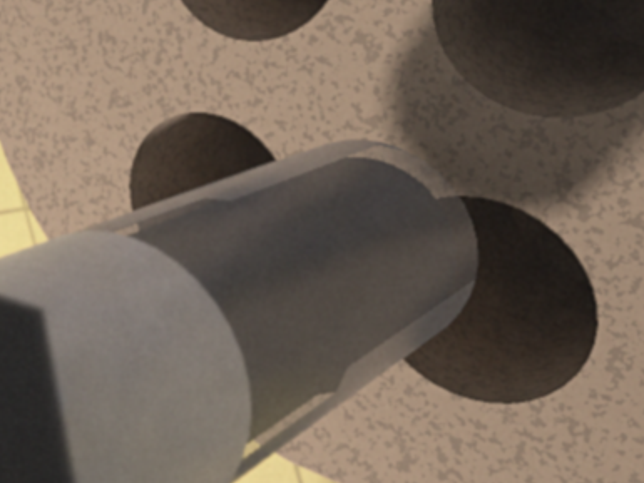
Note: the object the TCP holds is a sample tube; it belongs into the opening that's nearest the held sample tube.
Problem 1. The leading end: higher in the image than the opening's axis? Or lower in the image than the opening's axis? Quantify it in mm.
higher, 7.2 mm

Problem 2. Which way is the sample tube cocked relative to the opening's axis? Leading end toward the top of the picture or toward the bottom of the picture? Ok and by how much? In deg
down, 4°

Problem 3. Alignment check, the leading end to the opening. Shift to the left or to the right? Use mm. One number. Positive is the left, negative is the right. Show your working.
Leading end at (366, 242), opening at (475, 300)
Gap along the axis ≈ 10.2 mm
Pushed straight in, it lands at (405, 220)
Its miss has a component of 82.6 px to the left
Scale that way ≈ 9.31 px/mm
Offset = 82.6 / 9.31 = 8.9 mm
Answer: -8.9

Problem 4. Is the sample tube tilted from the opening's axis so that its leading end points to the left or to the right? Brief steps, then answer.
Leading end at (366, 242)
50 mm back along its center line: (121, 370)
If it were straight, that would be at (95, 398)
The difference has a component of 24.6 px to the right
At about 11.05 px/mm, that's 24.6 / 11.05 = 2.2 mm
Its rear end leans asin(2.2 / 50) = 3° that way, so its leading end points to the left
Answer: left
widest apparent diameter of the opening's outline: 240 px
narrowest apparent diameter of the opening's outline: 195 px
